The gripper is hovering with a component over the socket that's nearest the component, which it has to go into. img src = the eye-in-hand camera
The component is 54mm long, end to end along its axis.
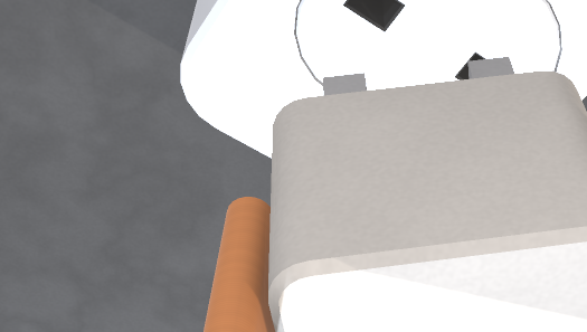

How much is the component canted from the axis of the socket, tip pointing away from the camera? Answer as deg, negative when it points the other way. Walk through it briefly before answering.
If it were straight, the component would be seen about 29° from end-on
It's seen about 29° from end-on
Its back end leans 29 - 29 = 0°
=> 0

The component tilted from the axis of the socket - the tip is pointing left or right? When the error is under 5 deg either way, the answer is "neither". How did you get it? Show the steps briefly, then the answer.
Tip at (417, 77)
50 mm back along its center line: (458, 290)
If it were straight, that would be at (439, 293)
The difference has a component of 18.6 px right
At about 8.7 px/mm, that's 18.6 / 8.7 = 2.1 mm
Its back end leans asin(2.1 / 50) = 2° that way, so its tip points left
=> neither

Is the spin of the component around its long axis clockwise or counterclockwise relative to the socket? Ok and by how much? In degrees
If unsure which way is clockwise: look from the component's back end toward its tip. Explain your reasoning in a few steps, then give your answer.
Across its tip, its midline runs from (324, 87) to (508, 66)
Matched to the socket, that would run from (339, 29) to (488, 121)
So it's rolled about 41° counterclockwise
=> counterclockwise, 41 deg

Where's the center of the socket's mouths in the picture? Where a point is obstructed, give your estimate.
(430, 42)

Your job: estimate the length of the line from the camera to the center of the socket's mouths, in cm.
16.7 cm

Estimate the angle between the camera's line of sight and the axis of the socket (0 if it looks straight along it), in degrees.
28 deg

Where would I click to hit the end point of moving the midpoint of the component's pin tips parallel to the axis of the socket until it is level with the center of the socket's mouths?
(413, 41)
